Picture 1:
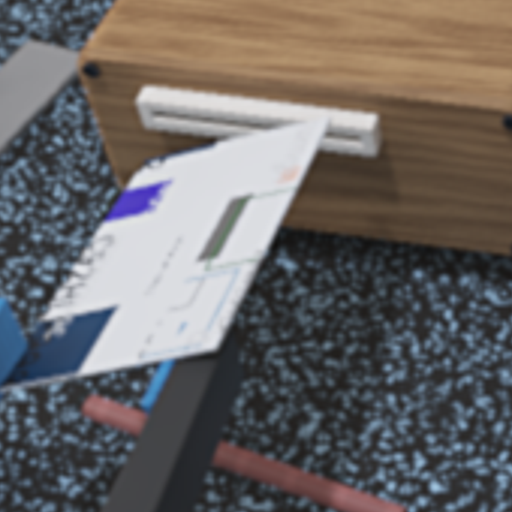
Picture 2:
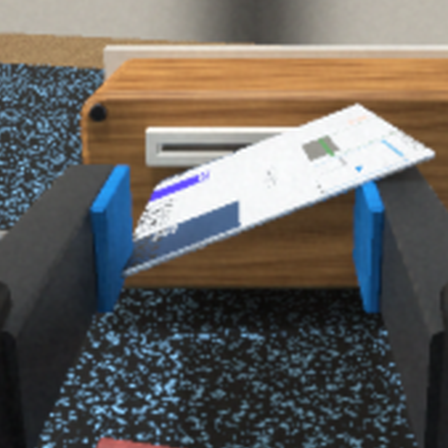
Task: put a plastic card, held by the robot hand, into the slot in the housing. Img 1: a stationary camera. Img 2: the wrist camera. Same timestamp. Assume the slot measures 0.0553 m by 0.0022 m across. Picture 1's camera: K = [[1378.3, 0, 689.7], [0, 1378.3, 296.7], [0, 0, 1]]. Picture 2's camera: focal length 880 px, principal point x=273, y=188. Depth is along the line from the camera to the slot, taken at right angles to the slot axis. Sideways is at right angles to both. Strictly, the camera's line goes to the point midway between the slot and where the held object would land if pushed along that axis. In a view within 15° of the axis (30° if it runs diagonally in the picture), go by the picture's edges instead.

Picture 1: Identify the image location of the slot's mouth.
x=256, y=128
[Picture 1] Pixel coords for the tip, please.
x=237, y=139
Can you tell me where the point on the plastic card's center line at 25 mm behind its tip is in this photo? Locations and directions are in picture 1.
x=203, y=197
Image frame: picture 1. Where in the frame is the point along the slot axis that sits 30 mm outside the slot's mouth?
x=215, y=207
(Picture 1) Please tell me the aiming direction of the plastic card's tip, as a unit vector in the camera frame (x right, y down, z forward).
[0.08, -0.64, 0.76]
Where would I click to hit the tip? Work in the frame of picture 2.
x=258, y=144
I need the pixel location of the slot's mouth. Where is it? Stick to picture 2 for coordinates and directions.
x=263, y=149
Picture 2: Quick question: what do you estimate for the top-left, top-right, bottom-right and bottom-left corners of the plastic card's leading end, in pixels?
x=164, y=179, x=352, y=106, x=353, y=109, x=165, y=182
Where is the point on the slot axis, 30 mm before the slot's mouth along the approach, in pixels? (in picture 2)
x=262, y=183
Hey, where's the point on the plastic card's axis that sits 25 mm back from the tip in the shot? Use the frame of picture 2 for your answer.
x=261, y=159
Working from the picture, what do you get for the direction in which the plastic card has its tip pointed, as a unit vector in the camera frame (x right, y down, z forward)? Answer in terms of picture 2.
[-0.04, -0.18, 0.98]
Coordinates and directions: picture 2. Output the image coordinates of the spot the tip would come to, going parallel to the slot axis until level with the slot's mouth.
x=259, y=135
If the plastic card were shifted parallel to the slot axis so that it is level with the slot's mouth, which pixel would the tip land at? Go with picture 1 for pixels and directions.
x=249, y=117
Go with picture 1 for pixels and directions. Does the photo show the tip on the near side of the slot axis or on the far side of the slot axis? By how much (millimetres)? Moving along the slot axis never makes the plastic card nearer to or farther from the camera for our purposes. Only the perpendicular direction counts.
Near side, 3 mm
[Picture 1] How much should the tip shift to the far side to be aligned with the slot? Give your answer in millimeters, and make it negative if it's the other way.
3
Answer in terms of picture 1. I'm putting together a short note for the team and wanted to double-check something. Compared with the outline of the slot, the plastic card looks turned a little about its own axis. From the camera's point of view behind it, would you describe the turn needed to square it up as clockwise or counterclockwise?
Clockwise
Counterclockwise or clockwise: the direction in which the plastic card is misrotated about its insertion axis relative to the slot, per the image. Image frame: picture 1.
counterclockwise
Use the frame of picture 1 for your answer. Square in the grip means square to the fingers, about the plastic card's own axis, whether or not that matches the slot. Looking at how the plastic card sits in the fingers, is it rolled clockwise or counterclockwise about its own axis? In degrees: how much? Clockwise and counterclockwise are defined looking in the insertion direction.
Counterclockwise, 21°
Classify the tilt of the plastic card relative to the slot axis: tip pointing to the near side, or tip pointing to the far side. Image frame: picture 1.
Far side
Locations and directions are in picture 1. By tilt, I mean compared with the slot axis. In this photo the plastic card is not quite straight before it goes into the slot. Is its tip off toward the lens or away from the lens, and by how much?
Away from the lens, 8°
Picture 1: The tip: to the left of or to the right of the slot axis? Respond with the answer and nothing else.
Left
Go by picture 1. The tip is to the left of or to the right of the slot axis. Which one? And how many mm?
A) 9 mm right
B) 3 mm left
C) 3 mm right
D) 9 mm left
B
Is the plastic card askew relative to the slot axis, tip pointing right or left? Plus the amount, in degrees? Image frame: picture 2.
Left, 2°
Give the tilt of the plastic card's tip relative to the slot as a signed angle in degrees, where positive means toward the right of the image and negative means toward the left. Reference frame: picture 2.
-2°
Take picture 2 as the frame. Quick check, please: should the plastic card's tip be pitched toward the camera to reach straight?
Yes
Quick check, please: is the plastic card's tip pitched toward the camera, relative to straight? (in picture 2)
No
